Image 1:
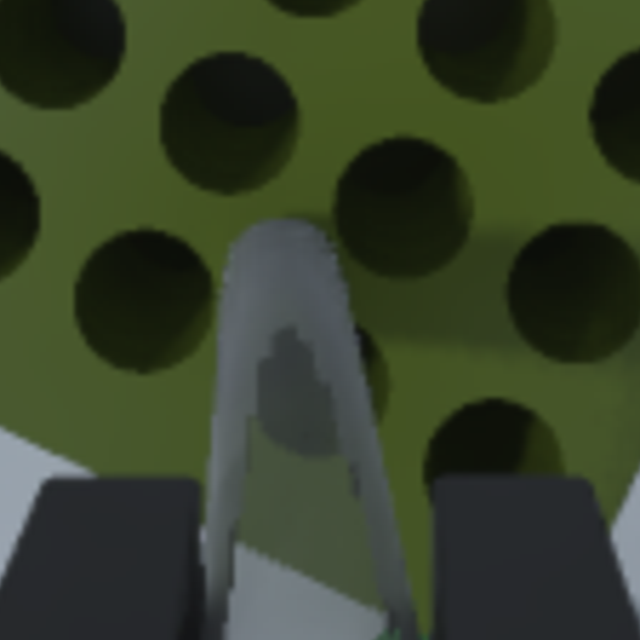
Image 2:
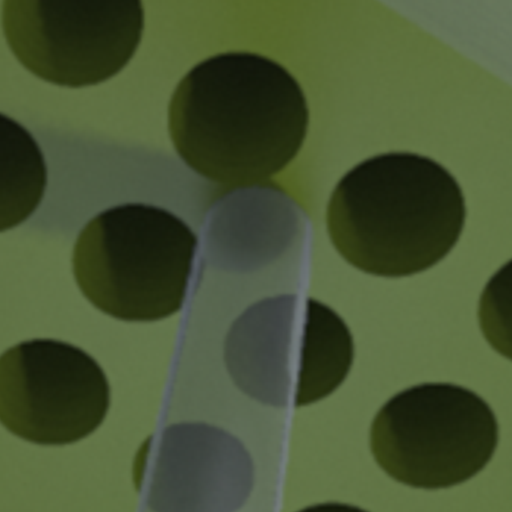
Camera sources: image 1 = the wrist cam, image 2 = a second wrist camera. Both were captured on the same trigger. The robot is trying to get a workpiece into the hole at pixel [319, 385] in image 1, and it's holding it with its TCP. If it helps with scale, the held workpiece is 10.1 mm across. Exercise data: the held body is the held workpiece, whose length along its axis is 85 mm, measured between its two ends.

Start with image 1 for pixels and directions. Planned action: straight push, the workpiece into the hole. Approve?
Not yet. Swing the workpiece's rear end 2° left, pivoting on its tip. Move the workpiece 3.1 mm right and 9.7 mm toward the bottom of the picture. Then push it straight in.
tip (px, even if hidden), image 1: [282, 275]
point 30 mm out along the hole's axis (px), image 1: [317, 513]
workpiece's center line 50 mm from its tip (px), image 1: [297, 481]
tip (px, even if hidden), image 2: [257, 235]
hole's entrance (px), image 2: [237, 119]
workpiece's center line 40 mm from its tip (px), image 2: [212, 488]
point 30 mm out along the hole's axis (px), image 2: [218, 289]
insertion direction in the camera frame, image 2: [0.13, -0.63, 0.76]
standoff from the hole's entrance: 1.8 mm
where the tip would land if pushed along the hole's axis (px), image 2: [258, 225]
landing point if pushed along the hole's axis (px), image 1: [282, 270]
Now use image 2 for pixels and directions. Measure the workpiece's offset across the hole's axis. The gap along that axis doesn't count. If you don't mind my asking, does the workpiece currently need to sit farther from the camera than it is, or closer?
closer
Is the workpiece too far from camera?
Yes
